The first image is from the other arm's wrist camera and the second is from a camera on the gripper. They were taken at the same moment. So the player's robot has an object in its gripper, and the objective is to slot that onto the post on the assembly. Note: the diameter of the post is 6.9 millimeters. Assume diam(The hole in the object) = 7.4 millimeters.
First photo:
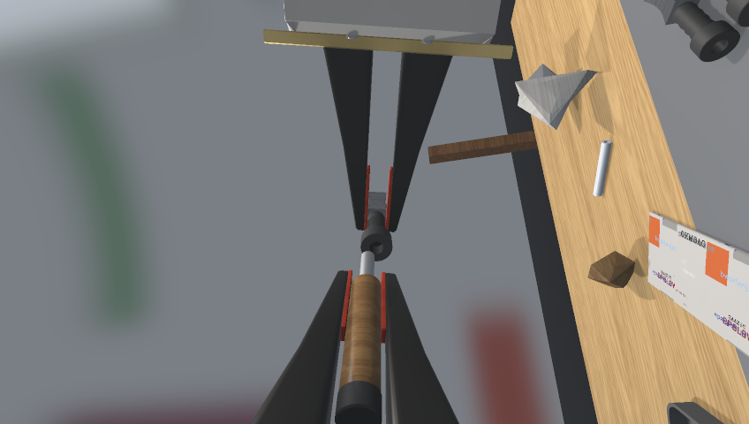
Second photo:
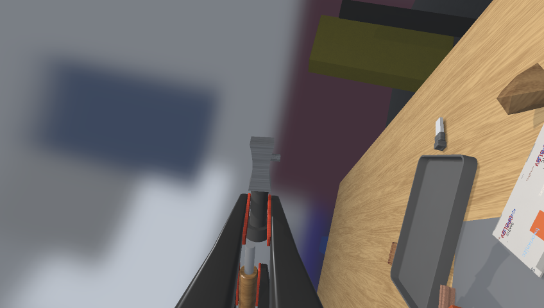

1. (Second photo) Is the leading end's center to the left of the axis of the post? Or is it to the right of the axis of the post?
Right
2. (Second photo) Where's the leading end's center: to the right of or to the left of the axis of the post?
Right
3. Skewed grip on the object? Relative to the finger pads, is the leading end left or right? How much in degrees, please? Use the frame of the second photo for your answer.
1° right
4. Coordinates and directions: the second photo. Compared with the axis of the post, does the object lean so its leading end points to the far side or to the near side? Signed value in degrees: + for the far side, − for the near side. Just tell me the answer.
-1
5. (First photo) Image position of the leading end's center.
(376, 247)
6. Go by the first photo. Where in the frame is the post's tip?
(367, 256)
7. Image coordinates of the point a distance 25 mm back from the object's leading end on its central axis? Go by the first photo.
(376, 227)
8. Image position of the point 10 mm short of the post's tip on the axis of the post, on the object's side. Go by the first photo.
(368, 247)
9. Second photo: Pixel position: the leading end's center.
(257, 233)
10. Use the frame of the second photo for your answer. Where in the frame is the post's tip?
(250, 244)
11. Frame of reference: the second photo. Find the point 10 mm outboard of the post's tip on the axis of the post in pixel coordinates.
(251, 233)
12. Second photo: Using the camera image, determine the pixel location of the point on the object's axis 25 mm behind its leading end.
(259, 202)
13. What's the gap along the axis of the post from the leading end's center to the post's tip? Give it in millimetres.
10 mm
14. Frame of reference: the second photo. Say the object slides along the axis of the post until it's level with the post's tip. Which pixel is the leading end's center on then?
(256, 244)
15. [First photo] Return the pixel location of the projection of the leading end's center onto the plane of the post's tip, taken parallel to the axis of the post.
(376, 257)
